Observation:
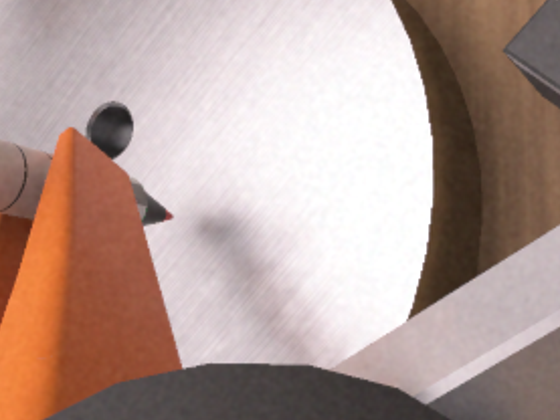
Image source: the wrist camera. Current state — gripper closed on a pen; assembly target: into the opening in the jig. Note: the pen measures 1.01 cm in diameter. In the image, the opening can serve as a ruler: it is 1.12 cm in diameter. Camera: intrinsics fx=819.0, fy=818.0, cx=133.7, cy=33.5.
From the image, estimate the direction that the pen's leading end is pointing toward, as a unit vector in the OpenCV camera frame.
[0.58, 0.30, 0.76]
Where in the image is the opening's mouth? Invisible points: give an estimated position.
[108, 130]
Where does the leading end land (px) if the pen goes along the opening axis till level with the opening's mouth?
[186, 220]
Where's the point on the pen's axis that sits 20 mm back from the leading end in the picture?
[105, 201]
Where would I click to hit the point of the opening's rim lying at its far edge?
[89, 125]
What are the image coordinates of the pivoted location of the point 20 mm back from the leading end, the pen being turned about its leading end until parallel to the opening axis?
[104, 201]
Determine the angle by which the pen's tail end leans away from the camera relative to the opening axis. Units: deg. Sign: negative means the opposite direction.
0
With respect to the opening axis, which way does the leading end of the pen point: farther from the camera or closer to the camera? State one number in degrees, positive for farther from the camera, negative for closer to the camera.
0
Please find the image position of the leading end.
[171, 216]
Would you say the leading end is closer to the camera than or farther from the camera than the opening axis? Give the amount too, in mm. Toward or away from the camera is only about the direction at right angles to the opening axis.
24.5 mm closer
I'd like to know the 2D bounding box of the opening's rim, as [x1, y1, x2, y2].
[88, 104, 130, 157]
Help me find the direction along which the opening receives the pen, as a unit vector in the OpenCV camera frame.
[0.58, 0.29, 0.76]
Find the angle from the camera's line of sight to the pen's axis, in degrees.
34
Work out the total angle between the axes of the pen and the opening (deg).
0
